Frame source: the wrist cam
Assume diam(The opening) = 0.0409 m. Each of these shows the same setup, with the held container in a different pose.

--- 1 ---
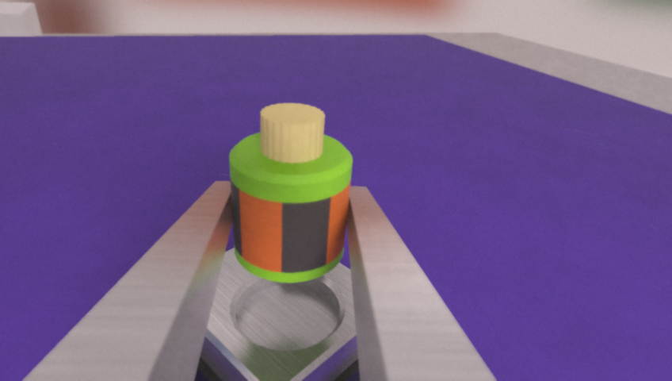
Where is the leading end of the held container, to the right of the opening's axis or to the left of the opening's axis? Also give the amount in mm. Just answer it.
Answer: 0 mm

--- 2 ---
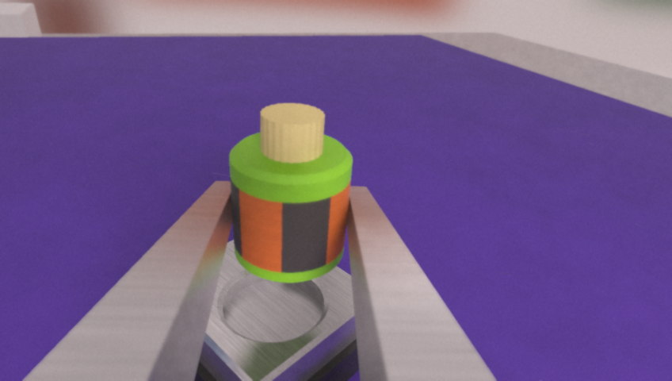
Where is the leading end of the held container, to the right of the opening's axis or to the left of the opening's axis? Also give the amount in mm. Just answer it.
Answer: Right, 6 mm

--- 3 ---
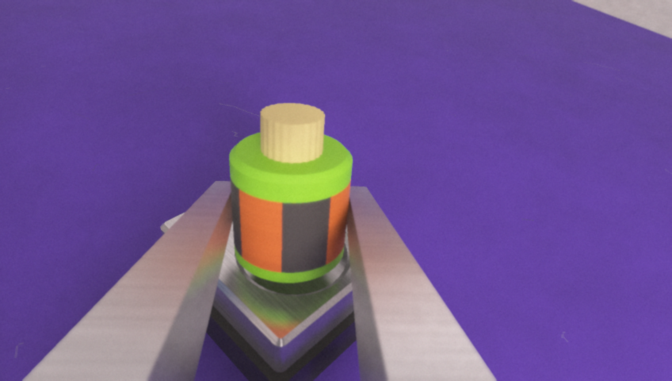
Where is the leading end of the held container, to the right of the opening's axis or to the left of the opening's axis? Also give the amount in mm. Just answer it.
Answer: Left, 2 mm

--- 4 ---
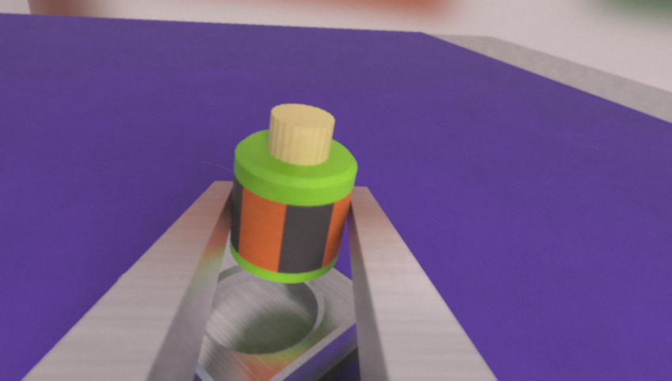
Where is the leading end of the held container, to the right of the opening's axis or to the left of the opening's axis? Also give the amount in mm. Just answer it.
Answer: Right, 7 mm

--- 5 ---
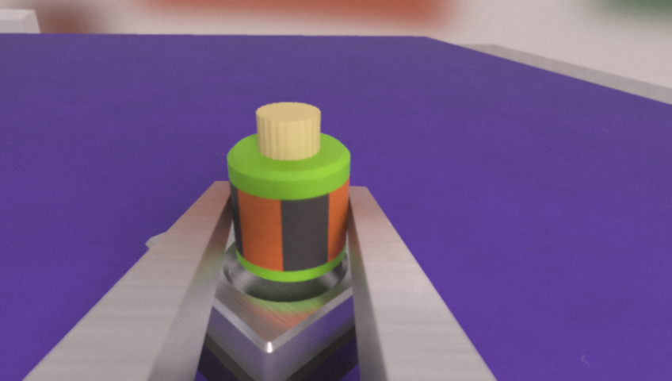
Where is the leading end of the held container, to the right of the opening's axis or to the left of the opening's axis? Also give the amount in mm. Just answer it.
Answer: Right, 2 mm
